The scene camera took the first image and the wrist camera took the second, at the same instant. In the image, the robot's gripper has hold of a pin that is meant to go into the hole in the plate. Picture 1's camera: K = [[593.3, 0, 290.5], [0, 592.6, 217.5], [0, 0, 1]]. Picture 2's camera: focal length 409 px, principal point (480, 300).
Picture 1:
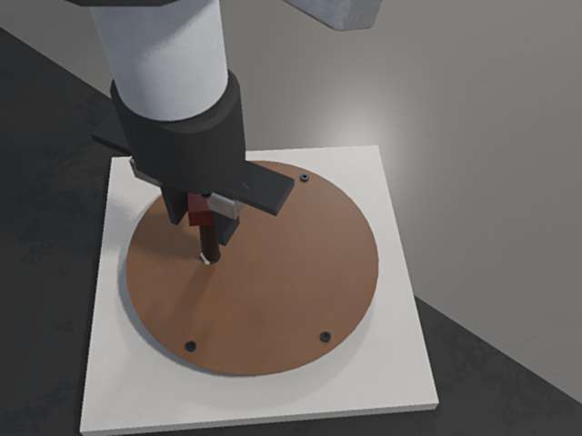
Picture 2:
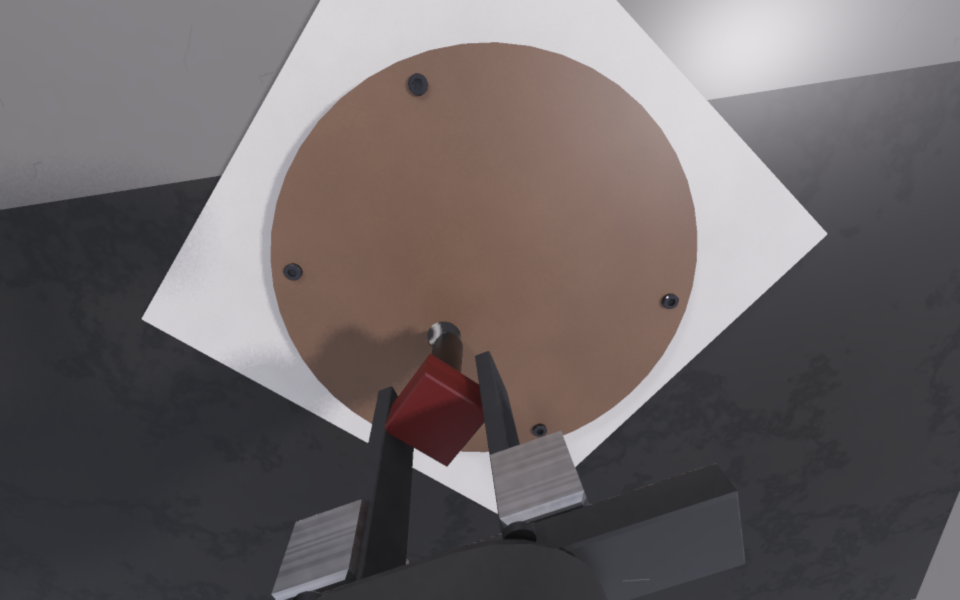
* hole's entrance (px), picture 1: (210, 255)
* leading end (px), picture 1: (211, 257)
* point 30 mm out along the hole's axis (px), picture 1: (205, 226)
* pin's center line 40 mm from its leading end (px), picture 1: (207, 212)
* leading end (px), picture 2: (449, 340)
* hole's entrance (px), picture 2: (443, 336)
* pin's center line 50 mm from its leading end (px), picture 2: (437, 418)
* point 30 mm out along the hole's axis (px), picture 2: (441, 381)
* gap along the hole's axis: 1.3 mm
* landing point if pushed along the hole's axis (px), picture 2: (449, 338)
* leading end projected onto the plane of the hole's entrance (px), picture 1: (211, 258)
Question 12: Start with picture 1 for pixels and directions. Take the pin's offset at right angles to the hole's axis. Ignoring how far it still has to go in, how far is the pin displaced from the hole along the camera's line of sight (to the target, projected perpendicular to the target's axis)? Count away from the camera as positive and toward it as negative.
-2.1 mm
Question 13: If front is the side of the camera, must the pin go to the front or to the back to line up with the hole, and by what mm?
To the back, 2.1 mm.
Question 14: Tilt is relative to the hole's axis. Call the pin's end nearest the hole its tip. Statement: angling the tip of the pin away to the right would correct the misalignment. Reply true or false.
true
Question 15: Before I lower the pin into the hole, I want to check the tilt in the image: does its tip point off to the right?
No
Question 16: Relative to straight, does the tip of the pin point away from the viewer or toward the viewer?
toward
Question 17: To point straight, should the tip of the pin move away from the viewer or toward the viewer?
away
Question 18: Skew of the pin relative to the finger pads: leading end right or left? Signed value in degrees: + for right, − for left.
2
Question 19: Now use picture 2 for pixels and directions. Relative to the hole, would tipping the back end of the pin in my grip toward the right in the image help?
Yes
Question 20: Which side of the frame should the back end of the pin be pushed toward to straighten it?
Right
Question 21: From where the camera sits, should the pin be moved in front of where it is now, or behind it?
in front
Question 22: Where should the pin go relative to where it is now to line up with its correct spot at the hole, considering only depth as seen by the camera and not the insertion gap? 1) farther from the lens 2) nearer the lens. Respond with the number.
2
